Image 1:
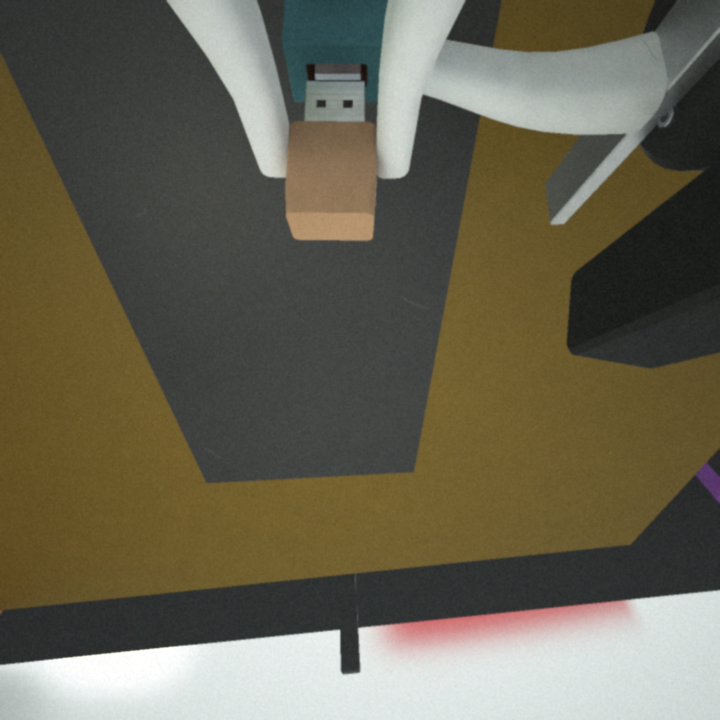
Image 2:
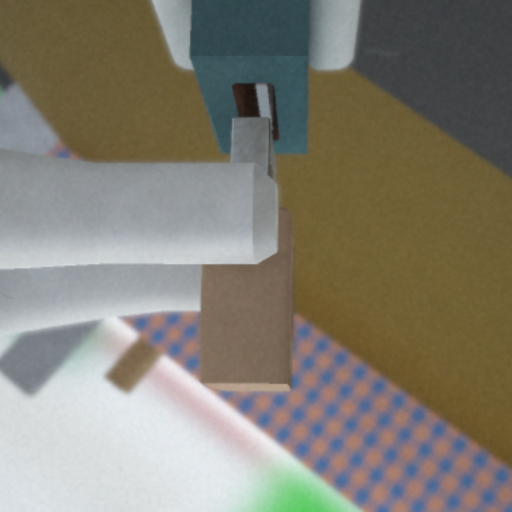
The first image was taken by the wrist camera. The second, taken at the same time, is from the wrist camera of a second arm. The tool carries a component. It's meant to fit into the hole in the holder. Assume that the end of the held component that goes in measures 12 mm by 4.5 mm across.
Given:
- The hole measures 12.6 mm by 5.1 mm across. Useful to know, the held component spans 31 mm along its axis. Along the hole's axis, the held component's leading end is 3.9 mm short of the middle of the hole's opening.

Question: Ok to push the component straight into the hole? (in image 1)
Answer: Yes. It's lined up and straight, so guide it straight in.
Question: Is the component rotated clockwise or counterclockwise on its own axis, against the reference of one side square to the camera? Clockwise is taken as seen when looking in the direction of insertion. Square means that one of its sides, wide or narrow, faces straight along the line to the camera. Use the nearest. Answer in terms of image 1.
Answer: counterclockwise
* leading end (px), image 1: [336, 90]
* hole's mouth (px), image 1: [337, 75]
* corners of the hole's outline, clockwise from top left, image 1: [305, 63], [367, 64], [367, 87], [309, 86]
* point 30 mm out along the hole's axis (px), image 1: [333, 203]
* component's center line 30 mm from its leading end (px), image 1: [331, 221]
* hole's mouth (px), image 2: [257, 114]
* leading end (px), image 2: [256, 143]
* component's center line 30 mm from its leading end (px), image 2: [251, 376]
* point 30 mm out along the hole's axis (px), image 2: [253, 343]
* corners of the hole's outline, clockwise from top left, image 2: [231, 83], [274, 83], [279, 141], [244, 141]
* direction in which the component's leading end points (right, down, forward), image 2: [0.00, -0.99, 0.17]
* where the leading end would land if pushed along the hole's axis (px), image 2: [256, 115]
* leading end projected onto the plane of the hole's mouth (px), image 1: [336, 75]
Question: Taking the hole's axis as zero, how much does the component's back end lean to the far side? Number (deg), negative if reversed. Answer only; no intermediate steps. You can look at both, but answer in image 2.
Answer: 0.1
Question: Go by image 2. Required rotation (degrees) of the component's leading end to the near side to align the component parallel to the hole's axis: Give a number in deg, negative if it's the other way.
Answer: -0.1
